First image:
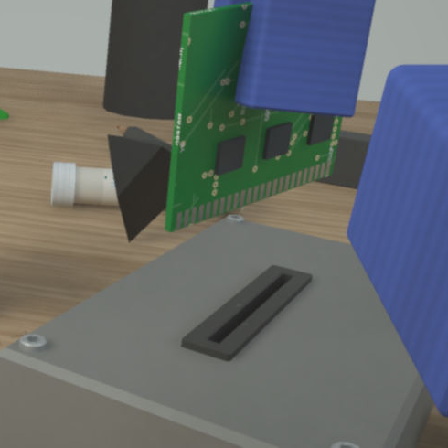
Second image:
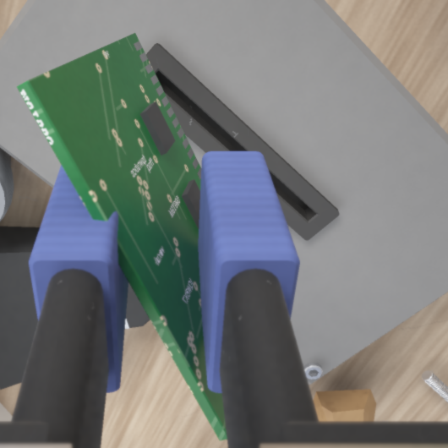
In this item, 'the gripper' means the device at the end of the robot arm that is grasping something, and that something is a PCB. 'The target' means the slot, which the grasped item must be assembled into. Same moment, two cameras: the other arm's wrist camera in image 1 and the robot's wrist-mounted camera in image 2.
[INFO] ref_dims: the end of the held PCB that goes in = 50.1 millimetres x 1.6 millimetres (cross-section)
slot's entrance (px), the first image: (254, 303)
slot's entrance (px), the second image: (238, 151)
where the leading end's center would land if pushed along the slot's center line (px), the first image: (237, 321)
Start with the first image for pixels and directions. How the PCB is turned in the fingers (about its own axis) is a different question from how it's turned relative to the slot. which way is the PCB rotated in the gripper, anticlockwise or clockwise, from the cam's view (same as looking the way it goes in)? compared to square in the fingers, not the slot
anticlockwise
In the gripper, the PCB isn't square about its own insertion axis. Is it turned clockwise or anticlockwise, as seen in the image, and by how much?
anticlockwise, 27°
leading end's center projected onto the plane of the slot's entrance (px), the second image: (197, 117)
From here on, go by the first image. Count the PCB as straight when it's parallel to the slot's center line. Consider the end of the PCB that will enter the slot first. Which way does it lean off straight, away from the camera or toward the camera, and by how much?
Away from the camera, 10°
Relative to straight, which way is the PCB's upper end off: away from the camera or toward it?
Its upper end is off toward the camera.
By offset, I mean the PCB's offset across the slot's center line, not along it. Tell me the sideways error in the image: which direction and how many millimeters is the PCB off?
Left, 3.1 mm
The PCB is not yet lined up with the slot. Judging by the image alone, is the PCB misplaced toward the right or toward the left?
Toward the left
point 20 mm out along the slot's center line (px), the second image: (243, 188)
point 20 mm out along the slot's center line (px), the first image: (266, 221)
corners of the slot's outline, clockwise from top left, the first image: (206, 338), (282, 272), (293, 275), (218, 342)
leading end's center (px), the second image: (195, 166)
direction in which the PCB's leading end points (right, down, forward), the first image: [-0.01, 0.90, 0.43]
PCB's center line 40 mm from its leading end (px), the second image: (140, 273)
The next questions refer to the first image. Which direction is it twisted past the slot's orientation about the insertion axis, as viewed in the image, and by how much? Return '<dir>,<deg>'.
clockwise,21
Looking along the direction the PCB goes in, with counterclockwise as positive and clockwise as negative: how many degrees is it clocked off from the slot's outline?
-21°
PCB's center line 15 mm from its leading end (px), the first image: (263, 134)
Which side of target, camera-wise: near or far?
Near.
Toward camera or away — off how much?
12.1 mm toward the camera.
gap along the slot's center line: 27.6 mm
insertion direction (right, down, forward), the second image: [0.06, -0.51, 0.86]
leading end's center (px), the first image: (254, 200)
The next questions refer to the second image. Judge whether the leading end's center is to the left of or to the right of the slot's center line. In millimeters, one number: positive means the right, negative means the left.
-8.7
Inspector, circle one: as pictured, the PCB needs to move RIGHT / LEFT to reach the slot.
Right
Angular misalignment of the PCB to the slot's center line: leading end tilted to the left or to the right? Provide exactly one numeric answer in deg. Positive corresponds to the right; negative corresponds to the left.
9
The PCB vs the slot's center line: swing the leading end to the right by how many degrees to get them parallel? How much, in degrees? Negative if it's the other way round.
-9
